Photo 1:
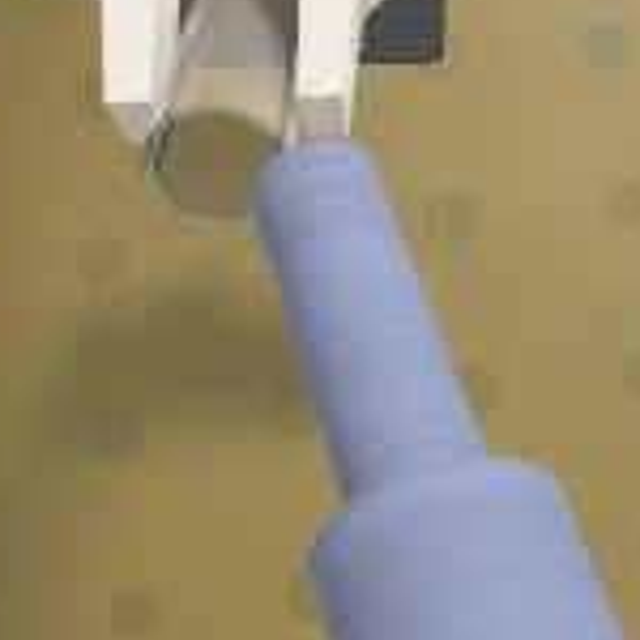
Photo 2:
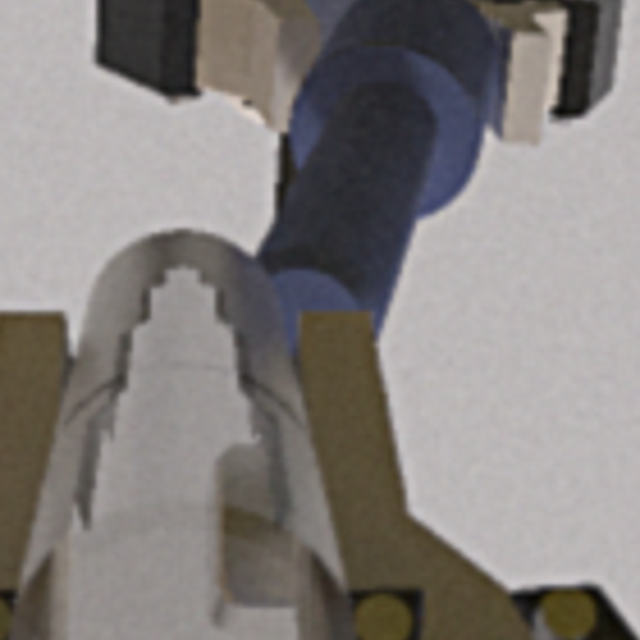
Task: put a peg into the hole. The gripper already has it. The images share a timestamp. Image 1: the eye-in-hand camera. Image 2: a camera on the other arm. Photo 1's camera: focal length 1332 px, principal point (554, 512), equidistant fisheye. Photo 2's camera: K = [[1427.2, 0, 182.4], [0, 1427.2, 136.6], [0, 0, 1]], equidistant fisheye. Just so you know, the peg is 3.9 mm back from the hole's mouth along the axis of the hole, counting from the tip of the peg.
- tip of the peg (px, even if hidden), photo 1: (310, 176)
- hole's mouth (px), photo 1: (215, 170)
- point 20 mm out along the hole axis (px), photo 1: (195, 254)
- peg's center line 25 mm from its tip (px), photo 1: (357, 313)
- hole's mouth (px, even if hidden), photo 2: (182, 323)
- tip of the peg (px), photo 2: (304, 322)
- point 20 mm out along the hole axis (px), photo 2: (182, 276)
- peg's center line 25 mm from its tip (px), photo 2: (345, 228)
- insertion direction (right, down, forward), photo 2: [0.00, 0.16, -0.99]
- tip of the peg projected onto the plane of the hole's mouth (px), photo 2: (307, 332)
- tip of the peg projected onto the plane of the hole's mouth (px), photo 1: (312, 161)
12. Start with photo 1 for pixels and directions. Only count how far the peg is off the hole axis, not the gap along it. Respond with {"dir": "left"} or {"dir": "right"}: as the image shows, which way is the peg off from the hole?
{"dir": "right"}
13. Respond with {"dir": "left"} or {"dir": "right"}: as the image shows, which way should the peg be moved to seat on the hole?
{"dir": "left"}
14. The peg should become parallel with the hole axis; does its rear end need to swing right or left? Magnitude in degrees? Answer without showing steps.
19° left
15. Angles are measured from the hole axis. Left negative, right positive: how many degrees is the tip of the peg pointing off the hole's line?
-19°
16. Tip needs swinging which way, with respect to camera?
Away from the camera.
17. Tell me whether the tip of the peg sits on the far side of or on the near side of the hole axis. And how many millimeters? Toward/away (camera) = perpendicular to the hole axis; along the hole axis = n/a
4.0 mm to the near side
